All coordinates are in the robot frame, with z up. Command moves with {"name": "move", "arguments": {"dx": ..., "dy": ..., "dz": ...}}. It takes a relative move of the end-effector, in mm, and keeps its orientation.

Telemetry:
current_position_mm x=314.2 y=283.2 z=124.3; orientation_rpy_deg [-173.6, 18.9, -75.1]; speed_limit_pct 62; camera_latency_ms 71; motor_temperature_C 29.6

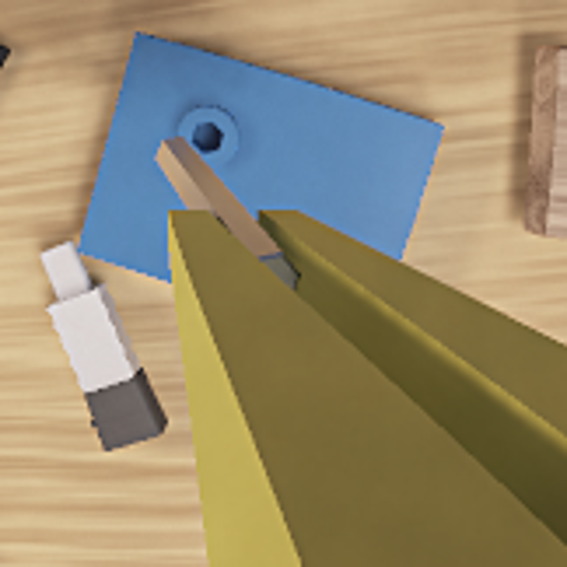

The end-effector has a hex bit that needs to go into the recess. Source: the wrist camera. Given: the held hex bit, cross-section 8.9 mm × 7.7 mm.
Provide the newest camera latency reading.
71 ms

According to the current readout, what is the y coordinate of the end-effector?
283.2 mm

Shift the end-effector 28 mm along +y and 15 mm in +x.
{"name": "move", "arguments": {"dx": 15.0, "dy": 28.0, "dz": 0.0}}
